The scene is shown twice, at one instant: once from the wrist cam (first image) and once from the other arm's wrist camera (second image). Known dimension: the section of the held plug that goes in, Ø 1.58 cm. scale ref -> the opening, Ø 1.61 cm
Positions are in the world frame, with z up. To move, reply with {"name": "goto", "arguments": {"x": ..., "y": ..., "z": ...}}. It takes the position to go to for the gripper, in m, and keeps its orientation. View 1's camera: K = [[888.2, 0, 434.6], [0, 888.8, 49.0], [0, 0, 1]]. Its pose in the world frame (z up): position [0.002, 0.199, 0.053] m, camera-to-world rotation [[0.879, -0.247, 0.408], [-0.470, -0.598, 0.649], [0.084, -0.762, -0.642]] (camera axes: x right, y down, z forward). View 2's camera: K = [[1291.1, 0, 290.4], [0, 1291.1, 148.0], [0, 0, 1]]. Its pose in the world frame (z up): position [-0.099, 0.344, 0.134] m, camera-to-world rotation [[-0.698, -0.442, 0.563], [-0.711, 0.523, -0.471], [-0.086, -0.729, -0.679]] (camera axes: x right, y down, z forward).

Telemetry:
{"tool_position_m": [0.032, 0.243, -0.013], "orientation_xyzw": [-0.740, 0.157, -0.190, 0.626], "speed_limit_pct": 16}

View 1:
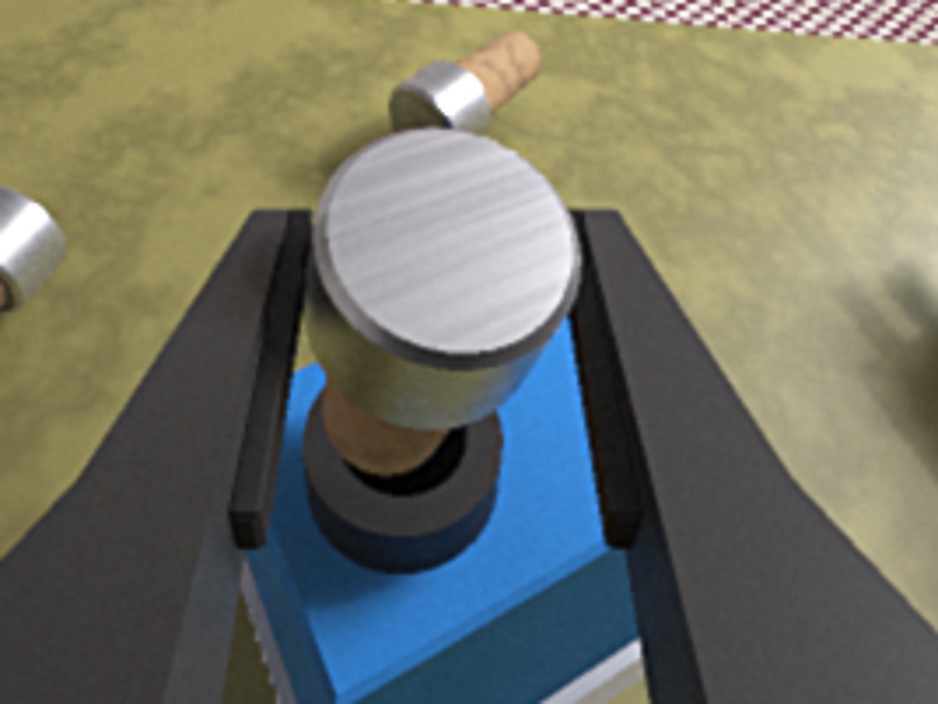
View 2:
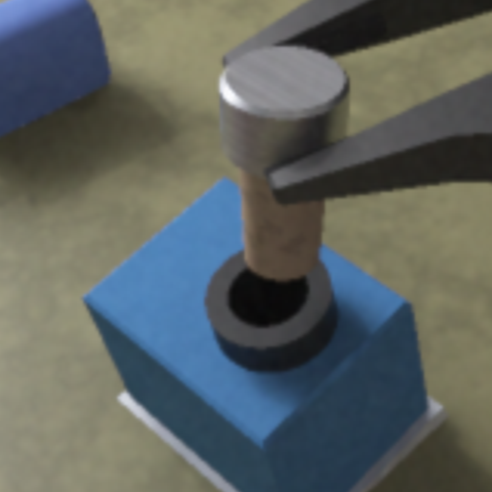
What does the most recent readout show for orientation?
[-0.740, 0.157, -0.190, 0.626]
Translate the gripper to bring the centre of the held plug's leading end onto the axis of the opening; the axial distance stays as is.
{"name": "goto", "arguments": {"x": 0.036, "y": 0.246, "z": -0.013}}
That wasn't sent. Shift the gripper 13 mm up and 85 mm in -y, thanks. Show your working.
Now at [0.032, 0.243, -0.013]
Move by [0.000, -0.085, 0.013]
x: 0.032 + 0.000 = 0.032
y: 0.243 - 0.085 = 0.158
z: -0.013 + 0.013 = 0.000
Answer: {"name": "goto", "arguments": {"x": 0.032, "y": 0.158, "z": 0.000}}
